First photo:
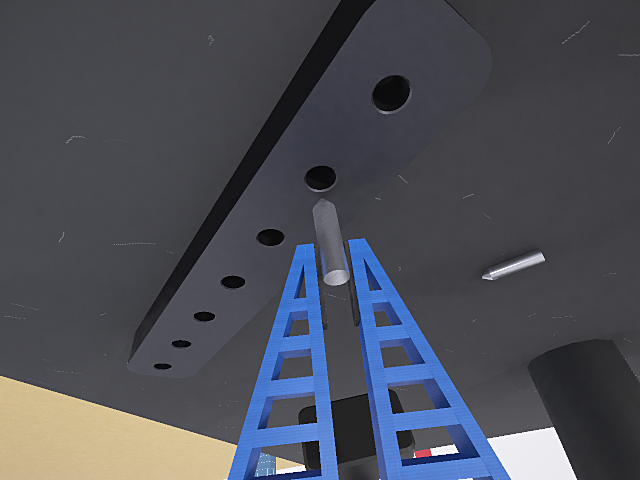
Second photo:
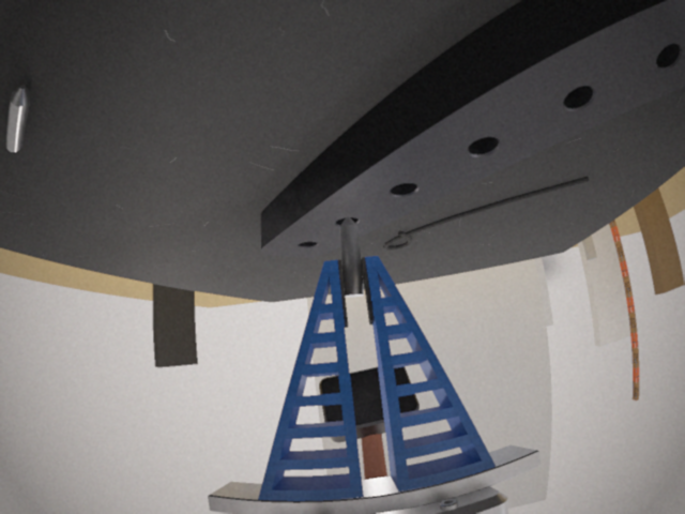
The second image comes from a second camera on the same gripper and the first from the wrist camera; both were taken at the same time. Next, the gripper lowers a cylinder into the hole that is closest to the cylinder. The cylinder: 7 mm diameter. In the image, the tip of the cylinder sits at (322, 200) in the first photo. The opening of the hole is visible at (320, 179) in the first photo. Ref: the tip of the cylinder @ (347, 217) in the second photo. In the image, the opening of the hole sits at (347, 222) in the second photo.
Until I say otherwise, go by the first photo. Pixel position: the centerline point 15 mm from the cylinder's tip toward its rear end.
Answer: (329, 236)

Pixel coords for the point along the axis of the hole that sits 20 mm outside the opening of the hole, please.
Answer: (328, 229)

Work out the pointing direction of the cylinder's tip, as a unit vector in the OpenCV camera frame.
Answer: [-0.13, -0.76, 0.64]

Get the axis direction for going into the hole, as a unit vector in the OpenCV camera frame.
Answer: [-0.09, -0.76, 0.64]

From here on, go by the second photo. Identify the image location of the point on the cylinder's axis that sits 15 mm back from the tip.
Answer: (351, 256)

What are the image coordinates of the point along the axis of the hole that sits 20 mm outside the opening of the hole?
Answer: (352, 271)

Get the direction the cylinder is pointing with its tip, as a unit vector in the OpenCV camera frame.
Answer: [-0.07, -0.97, 0.25]

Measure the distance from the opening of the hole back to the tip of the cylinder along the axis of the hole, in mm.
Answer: 1.1

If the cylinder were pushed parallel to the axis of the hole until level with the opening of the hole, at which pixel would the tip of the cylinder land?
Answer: (347, 215)

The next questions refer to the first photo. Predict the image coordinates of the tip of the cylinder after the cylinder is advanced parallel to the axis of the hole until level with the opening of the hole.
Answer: (321, 197)

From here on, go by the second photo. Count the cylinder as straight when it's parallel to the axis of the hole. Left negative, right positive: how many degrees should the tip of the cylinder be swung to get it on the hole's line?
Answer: -2°

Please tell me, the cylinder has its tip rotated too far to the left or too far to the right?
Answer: Too far to the right.

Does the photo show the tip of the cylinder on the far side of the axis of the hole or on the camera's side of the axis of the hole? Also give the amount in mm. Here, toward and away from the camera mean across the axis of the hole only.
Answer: 7.5 mm to the camera's side

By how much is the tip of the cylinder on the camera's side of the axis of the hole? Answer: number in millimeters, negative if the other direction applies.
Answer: 7.5
